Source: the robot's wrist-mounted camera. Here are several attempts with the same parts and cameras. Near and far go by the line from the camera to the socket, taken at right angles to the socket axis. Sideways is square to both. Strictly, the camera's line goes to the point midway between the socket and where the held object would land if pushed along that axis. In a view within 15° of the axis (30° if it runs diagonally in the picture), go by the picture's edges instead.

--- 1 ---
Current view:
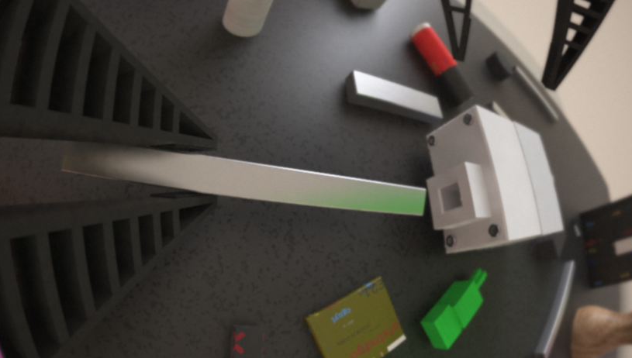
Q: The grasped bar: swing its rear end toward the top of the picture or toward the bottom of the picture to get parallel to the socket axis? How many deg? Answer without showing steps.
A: 2.7 degrees down
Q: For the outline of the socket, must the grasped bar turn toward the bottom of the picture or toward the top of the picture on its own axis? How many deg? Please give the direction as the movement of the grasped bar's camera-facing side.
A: 20.4 degrees up
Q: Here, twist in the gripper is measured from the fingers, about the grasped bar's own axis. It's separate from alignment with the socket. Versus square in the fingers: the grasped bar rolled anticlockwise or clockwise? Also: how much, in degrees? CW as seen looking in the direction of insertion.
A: 0.6 degrees clockwise
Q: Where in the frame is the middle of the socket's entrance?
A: (449, 197)

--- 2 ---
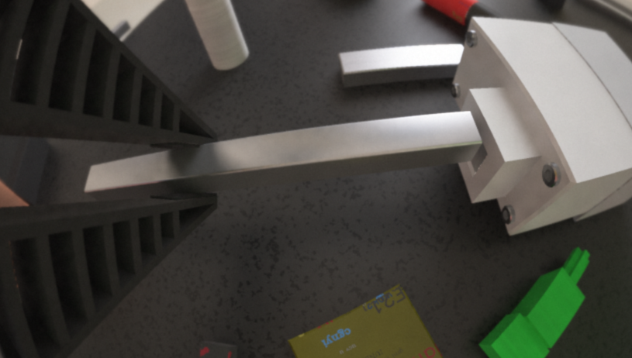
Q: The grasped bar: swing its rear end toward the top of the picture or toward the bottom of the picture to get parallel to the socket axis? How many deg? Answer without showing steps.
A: 0.8 degrees down
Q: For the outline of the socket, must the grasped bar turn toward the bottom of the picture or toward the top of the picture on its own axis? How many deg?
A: 2.4 degrees up
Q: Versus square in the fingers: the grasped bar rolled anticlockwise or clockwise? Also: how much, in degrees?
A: 27.5 degrees anticlockwise
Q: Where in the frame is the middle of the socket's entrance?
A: (472, 148)

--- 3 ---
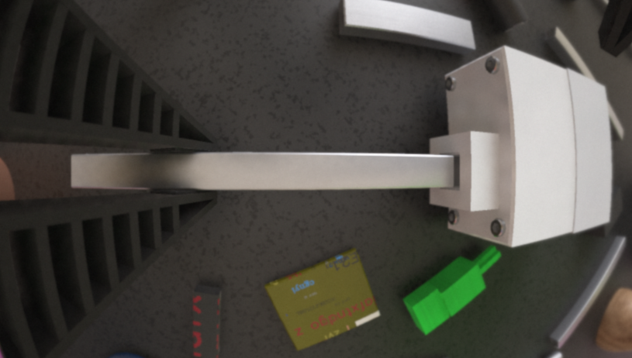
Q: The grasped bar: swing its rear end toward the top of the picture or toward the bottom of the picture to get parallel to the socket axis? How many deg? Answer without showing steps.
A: 0.0 degrees
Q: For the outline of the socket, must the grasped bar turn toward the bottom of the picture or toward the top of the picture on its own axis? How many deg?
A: 0.0 degrees
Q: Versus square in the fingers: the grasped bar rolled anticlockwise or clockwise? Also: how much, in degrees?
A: 0.0 degrees
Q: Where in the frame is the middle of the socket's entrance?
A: (448, 171)

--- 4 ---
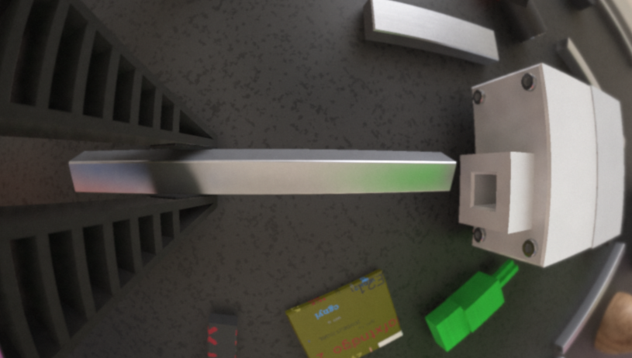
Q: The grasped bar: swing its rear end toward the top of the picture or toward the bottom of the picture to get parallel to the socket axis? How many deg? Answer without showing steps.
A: 0.1 degrees up
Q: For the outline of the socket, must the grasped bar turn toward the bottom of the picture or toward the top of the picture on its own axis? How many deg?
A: 22.5 degrees up
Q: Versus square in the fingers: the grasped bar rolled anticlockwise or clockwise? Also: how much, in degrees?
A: 22.5 degrees clockwise
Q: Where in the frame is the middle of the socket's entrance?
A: (483, 190)

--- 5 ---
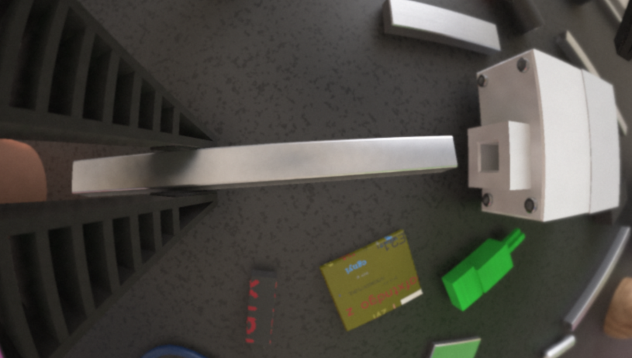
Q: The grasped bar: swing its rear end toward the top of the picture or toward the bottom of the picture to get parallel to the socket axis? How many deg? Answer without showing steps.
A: 4.0 degrees up
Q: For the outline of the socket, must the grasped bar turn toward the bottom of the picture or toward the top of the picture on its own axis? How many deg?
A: 10.2 degrees down
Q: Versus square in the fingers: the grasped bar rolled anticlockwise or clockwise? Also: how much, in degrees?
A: 10.2 degrees anticlockwise
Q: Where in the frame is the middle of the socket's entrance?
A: (487, 156)

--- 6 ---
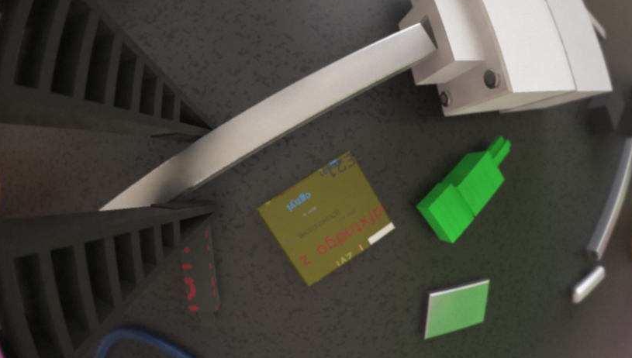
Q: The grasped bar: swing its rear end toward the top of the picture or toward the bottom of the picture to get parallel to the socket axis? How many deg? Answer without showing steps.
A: 20.4 degrees up
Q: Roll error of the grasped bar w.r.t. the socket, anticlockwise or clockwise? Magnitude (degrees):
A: 1.6 degrees clockwise
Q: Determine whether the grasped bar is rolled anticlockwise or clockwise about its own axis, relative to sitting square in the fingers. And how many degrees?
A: 2.5 degrees clockwise
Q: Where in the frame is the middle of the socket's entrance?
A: (423, 39)

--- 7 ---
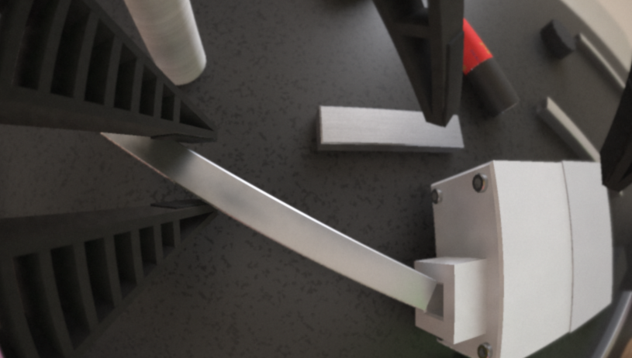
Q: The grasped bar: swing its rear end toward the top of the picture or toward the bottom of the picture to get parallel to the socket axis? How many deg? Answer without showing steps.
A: 27.8 degrees down
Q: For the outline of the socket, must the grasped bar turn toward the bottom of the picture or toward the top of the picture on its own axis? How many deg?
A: 0.3 degrees up
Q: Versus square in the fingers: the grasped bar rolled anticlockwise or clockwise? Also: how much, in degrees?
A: 14.5 degrees anticlockwise
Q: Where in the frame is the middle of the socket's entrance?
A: (433, 299)

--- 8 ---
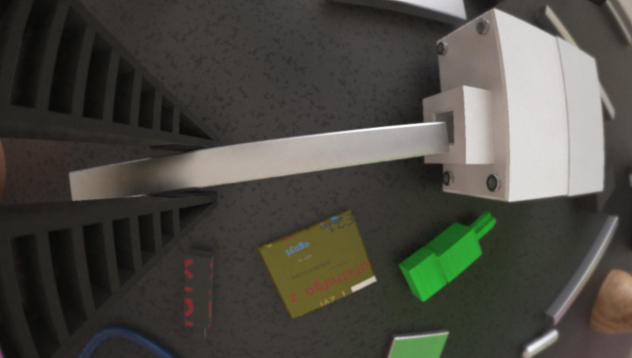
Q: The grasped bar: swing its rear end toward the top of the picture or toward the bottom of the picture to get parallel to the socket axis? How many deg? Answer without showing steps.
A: 7.5 degrees up
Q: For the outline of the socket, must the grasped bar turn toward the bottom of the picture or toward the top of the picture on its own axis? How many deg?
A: 2.0 degrees down
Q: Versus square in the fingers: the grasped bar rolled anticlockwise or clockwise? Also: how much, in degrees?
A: 0.0 degrees
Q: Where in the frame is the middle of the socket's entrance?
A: (442, 127)
